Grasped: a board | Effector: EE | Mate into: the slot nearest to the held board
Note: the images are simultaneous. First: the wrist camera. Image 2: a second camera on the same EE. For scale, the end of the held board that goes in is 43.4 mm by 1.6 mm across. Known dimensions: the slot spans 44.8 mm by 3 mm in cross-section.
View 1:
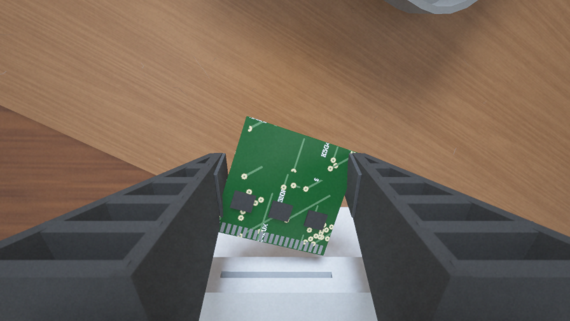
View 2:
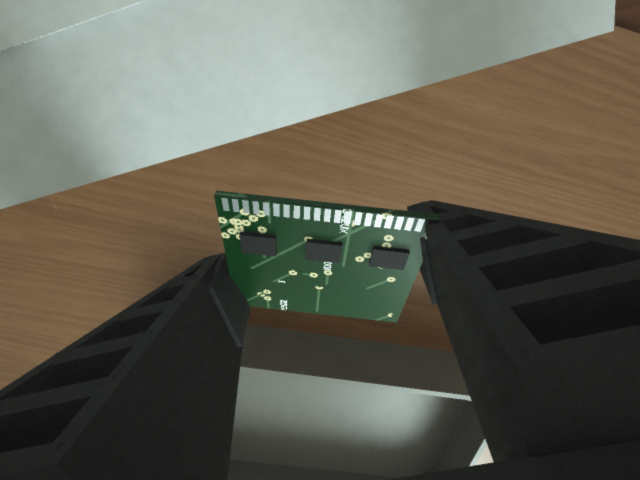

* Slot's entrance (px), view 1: [276, 274]
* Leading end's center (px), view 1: [269, 243]
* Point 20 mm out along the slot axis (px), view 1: [275, 237]
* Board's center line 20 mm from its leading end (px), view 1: [286, 192]
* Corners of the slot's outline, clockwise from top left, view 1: [221, 271], [331, 271], [332, 277], [220, 277]
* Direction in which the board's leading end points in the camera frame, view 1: [-0.31, 0.95, 0.09]
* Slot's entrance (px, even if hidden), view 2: [287, 115]
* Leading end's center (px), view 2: [327, 204]
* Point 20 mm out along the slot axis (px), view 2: [319, 215]
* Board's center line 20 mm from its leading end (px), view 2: [320, 264]
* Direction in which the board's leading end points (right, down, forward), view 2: [0.06, -0.62, -0.78]
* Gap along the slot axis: 17.9 mm
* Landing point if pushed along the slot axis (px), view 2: [299, 112]
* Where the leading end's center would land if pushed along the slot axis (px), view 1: [271, 275]

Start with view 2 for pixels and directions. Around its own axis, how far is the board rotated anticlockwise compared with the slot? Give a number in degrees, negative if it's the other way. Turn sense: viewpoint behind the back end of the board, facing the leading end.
8

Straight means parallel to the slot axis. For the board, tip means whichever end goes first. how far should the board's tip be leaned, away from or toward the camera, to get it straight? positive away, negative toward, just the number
+25°

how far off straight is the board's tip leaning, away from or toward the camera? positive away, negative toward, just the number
-25°

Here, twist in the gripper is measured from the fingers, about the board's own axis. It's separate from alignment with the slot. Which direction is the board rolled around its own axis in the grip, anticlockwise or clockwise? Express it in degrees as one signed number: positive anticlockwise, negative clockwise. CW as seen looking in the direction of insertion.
12

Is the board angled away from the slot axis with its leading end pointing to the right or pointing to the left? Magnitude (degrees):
15 deg right

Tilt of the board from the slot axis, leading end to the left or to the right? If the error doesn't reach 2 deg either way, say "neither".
Right
